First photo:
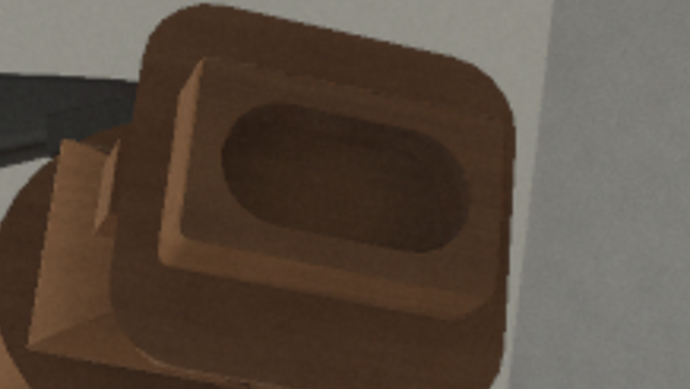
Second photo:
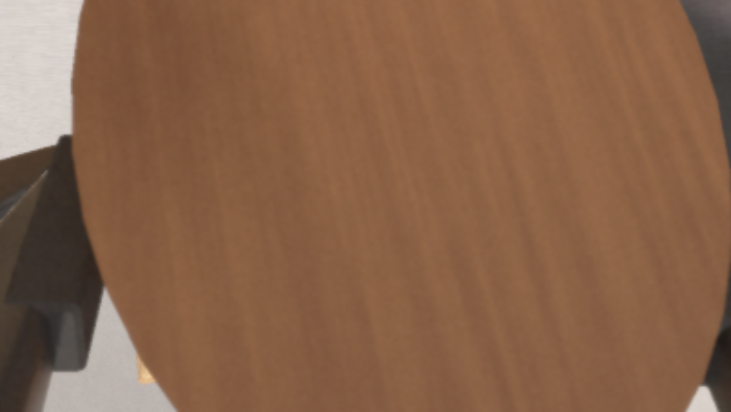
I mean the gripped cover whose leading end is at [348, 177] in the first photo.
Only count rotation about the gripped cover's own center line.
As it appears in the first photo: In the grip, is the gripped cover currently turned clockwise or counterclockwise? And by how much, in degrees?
12° clockwise
